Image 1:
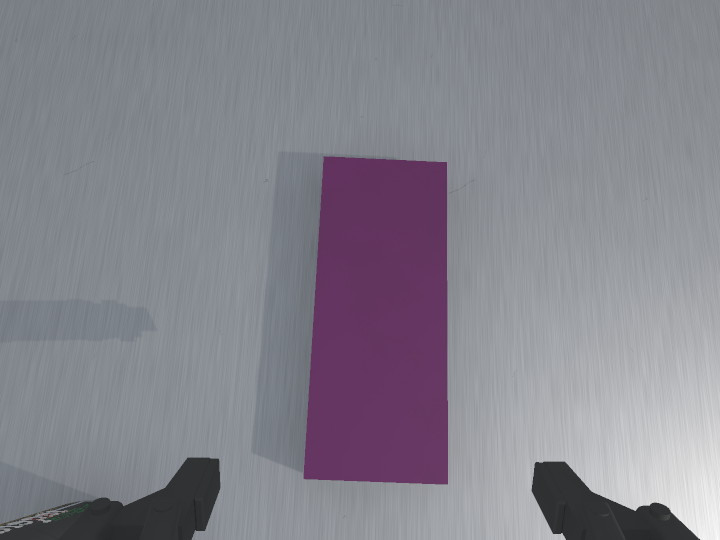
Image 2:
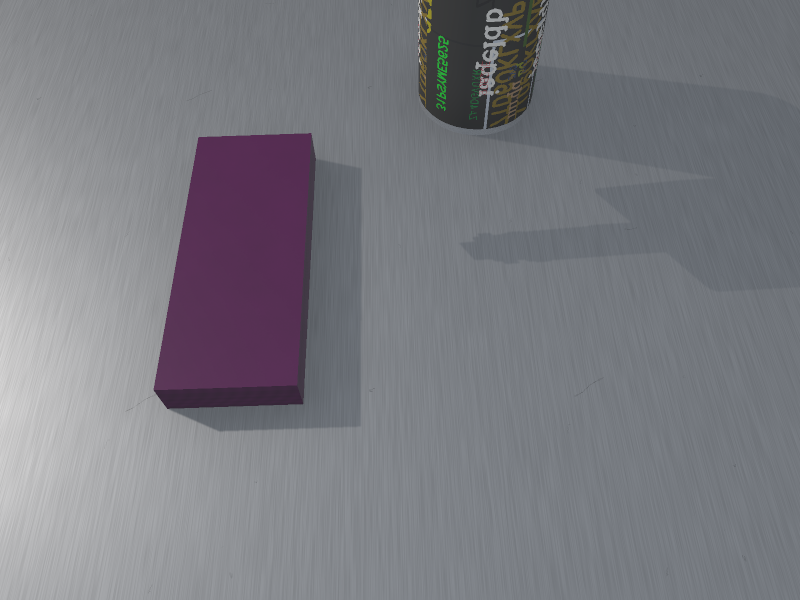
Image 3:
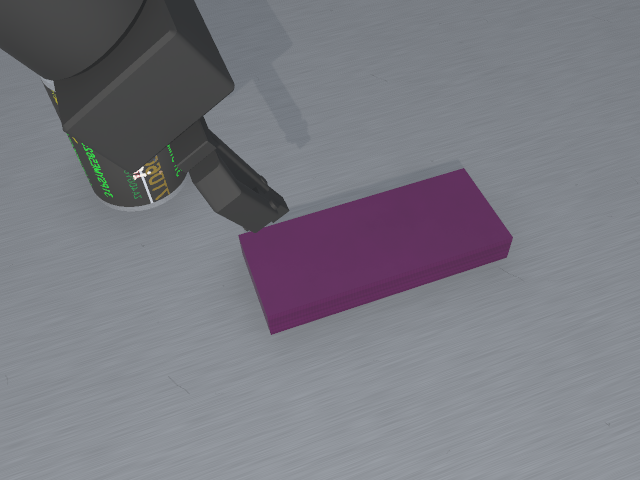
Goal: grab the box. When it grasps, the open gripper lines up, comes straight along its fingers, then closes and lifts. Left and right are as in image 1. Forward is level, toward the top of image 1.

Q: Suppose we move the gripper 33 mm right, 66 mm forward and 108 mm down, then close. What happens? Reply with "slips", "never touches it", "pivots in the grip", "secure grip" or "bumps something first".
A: bumps something first
